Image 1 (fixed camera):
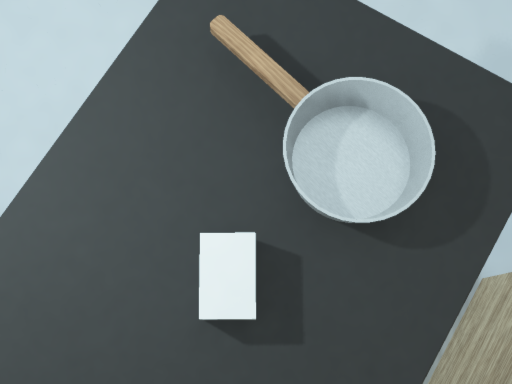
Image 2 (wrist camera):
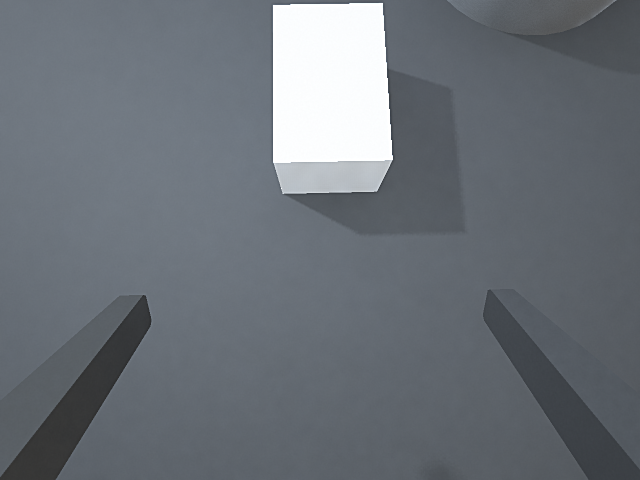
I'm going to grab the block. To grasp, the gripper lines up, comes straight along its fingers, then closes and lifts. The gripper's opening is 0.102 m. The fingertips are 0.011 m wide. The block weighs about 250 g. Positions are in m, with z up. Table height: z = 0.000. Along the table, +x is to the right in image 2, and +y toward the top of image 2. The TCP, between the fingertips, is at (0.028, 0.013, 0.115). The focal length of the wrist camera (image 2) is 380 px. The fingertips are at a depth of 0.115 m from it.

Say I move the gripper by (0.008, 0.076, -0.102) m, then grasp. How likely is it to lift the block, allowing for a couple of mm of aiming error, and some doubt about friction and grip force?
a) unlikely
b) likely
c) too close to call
b

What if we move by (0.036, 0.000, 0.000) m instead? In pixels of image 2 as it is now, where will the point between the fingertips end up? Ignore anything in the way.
(437, 305)

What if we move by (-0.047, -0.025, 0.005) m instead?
(147, 395)

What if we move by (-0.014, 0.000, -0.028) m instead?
(281, 306)

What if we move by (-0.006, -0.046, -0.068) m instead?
(304, 410)
